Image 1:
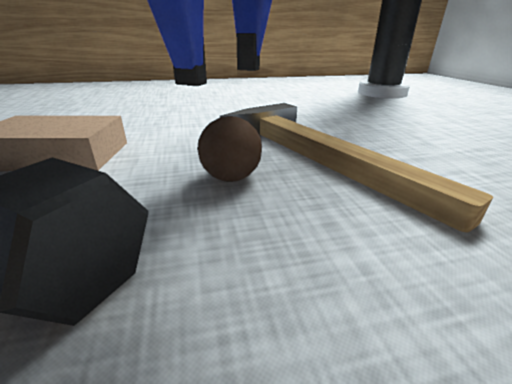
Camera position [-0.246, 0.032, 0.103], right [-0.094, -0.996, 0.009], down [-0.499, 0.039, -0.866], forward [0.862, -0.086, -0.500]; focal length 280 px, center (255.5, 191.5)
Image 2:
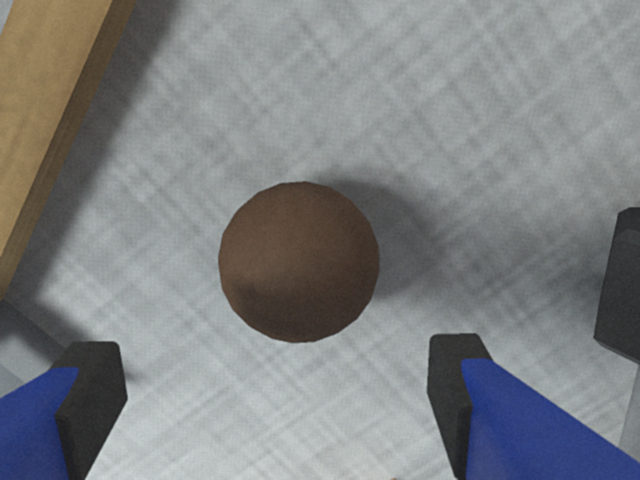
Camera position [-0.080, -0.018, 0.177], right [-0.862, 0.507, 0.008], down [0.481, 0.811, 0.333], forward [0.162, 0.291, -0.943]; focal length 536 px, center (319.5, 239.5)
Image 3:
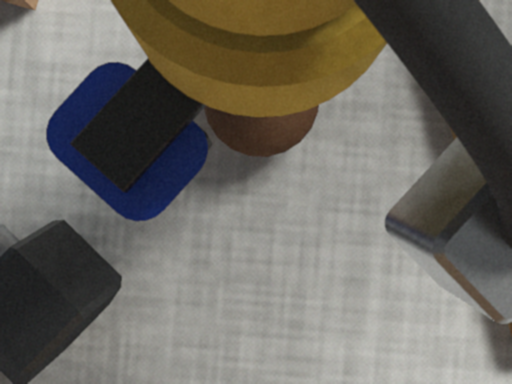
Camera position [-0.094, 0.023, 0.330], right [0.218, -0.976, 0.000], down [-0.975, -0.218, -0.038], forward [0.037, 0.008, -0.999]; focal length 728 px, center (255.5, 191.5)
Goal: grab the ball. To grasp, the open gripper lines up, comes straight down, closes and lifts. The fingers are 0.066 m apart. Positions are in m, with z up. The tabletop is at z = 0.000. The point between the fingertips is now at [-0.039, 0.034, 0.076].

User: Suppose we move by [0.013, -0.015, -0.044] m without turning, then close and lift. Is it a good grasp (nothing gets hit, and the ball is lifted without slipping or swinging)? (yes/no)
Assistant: no
